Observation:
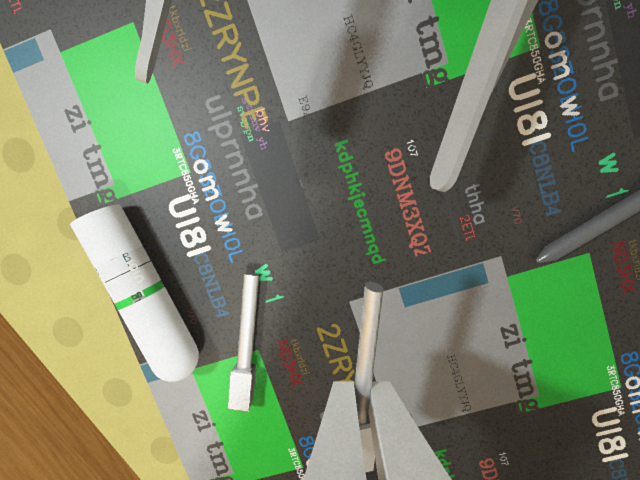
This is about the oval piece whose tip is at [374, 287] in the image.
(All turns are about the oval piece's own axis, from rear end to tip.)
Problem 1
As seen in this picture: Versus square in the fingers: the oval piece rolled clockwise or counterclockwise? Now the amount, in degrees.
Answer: counterclockwise, 17 deg
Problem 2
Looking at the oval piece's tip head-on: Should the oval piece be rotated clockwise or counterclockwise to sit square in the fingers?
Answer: clockwise
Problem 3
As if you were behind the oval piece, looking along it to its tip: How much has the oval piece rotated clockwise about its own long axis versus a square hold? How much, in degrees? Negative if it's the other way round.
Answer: 17
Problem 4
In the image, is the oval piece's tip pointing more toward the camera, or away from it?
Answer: toward
